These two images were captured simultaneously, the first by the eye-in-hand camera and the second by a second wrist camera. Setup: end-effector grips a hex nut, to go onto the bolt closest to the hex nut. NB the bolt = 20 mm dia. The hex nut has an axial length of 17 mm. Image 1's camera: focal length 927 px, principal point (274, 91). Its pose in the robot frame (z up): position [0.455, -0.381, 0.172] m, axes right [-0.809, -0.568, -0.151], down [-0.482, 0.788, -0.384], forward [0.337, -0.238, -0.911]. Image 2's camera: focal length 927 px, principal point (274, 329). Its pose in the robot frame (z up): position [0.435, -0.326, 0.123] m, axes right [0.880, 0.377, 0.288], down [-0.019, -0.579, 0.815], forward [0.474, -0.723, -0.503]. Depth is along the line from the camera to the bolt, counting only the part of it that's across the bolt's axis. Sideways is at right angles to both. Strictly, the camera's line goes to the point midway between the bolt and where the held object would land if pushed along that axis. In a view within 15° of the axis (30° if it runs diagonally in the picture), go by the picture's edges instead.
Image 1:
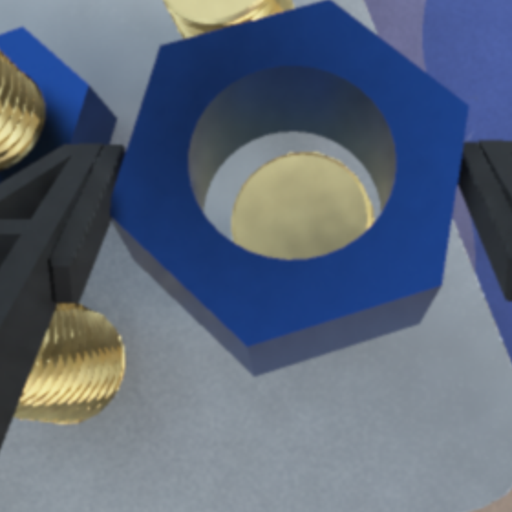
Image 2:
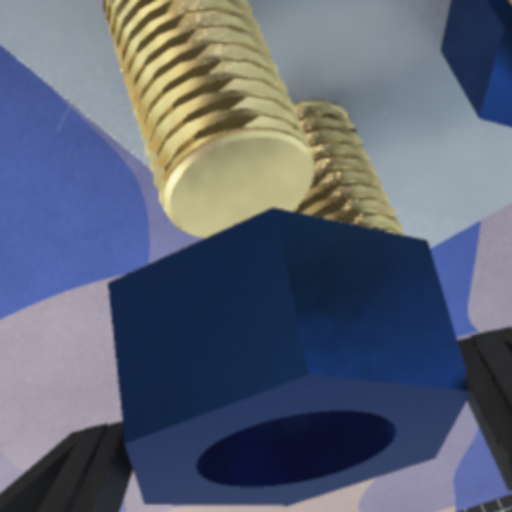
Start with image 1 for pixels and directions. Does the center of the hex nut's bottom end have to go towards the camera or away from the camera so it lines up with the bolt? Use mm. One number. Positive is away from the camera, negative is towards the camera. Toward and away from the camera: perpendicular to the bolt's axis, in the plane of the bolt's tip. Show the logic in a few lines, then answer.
Image 1: leading end at (292, 213), bolt at (300, 218)
Image 2: leading end at (267, 304), bolt at (241, 191)
Let g be the gap along the axis, d the offset away from image 1's camera, and s the offset to the right in image 1
s ≈ -0.6 mm
In image 1 it looks 0.9 mm out along the axis: 0.28 g + 0.96 d + 0.01 s = 0.9
In image 2 it looks 12.2 mm out along the axis: 0.78 g + 0.57 d + 0.27 s = 12.2
Solving: g = 19.3 mm, d = -4.7 mm
Answer: 4.7
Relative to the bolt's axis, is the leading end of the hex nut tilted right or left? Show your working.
Leading end at (292, 213)
10 mm back along its center line: (292, 182)
If it were straight, that would be at (279, 187)
The difference has a component of 13.6 px right
At about 9.62 px/mm, that's 13.6 / 9.62 = 1.4 mm
Its tail end leans asin(1.4 / 10) = 8° that way, so its leading end points left
Answer: Left
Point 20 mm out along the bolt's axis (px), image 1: (278, 173)
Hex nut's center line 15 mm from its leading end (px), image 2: (293, 433)
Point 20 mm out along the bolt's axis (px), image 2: (290, 323)
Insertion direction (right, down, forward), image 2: [-0.29, -0.81, 0.50]
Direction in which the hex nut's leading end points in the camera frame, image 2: [-0.17, -0.88, 0.45]
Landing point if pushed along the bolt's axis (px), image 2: (221, 172)
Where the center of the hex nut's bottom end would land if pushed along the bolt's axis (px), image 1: (311, 251)
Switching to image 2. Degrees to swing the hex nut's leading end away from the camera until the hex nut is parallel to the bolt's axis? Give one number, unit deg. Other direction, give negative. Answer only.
3
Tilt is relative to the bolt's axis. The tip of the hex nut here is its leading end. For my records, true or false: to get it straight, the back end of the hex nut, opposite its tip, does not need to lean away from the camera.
True
